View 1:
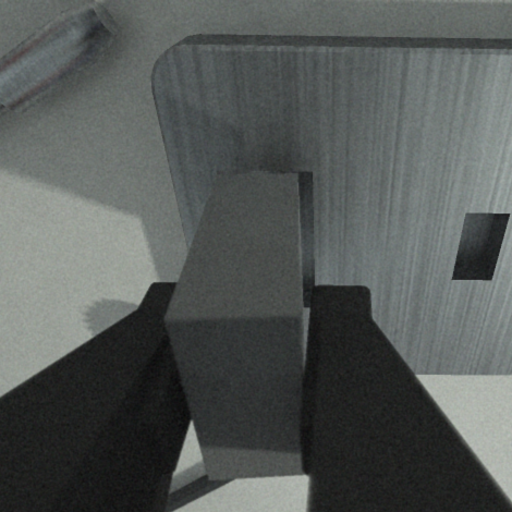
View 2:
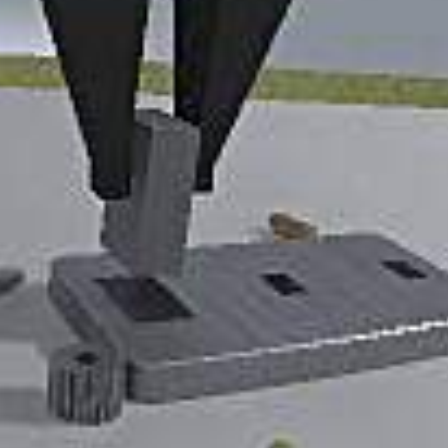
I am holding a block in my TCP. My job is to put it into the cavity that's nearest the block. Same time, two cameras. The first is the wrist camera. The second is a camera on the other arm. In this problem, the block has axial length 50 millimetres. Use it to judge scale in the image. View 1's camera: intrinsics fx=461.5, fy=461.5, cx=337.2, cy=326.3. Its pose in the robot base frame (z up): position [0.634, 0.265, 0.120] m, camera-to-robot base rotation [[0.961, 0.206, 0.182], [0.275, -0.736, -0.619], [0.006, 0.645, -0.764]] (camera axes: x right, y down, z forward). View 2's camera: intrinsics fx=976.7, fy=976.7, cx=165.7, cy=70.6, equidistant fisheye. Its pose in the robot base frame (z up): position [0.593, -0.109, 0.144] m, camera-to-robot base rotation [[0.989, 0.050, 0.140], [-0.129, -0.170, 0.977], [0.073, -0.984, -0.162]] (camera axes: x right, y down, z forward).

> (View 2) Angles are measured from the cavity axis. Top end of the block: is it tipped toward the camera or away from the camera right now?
away
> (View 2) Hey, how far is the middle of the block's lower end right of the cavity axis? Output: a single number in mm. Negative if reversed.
-2.4
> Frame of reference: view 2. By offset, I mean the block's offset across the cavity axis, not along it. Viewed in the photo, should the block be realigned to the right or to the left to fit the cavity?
Right
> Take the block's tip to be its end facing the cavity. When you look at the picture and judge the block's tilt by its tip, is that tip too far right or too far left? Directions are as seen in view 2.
The tip is too far left.
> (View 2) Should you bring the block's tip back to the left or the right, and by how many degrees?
The right, 3°
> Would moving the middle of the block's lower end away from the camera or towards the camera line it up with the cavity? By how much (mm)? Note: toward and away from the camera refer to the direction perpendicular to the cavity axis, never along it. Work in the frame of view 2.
6.1 mm towards
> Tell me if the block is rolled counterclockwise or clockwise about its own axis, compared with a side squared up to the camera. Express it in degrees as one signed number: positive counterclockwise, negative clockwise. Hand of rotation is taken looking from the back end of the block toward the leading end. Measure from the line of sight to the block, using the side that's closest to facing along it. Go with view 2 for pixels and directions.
23
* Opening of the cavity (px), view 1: [271, 246]
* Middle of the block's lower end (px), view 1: [264, 247]
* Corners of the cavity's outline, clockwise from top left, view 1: [216, 170], [312, 171], [315, 307], [237, 307]
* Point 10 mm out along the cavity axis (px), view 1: [267, 267]
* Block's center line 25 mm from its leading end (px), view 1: [258, 310]
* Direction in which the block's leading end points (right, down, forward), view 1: [-0.07, -0.62, 0.78]
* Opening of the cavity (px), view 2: [143, 297]
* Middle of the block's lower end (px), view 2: [139, 260]
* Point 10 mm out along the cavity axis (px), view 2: [145, 271]
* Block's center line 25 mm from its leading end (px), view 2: [147, 190]
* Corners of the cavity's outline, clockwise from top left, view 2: [93, 278], [152, 274], [197, 318], [133, 324]
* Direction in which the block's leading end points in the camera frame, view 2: [-0.12, 0.99, 0.11]
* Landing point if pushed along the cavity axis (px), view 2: [136, 290]
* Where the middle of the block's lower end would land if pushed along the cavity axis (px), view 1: [269, 223]
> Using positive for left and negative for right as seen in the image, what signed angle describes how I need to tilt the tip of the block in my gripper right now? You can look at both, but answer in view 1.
-3°
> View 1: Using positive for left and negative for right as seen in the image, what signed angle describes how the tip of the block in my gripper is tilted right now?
3°
